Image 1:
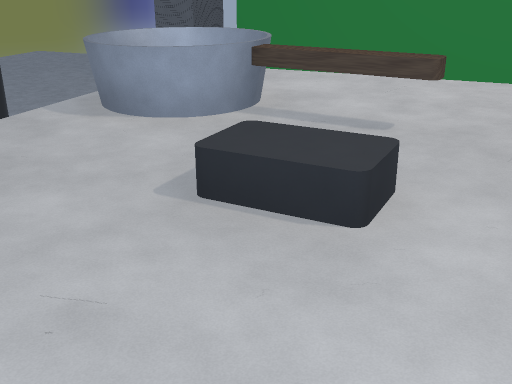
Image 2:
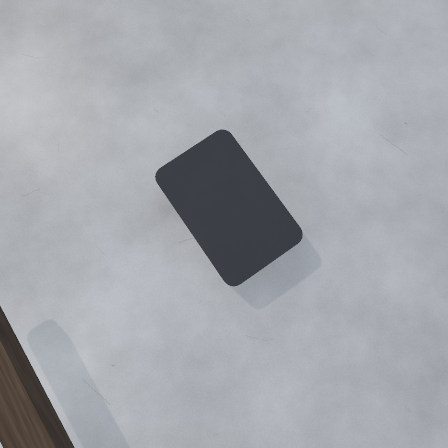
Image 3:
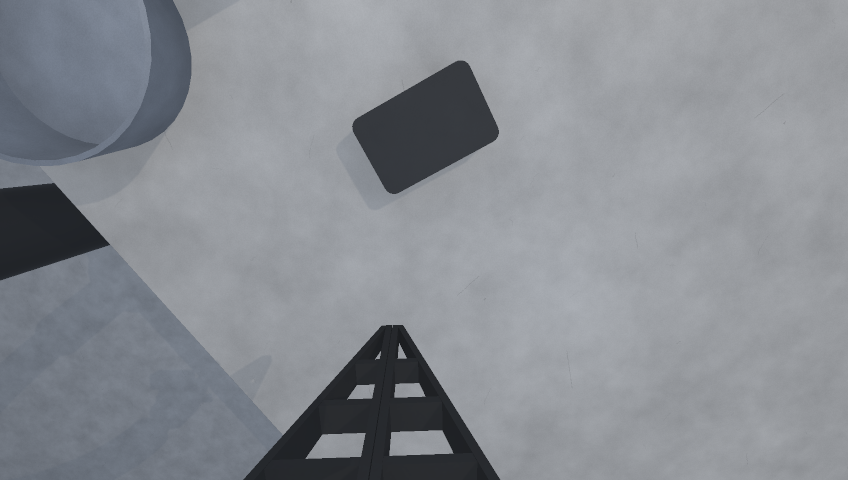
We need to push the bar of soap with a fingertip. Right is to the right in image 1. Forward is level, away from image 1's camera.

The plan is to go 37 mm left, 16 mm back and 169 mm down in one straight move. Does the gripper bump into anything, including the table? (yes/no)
no
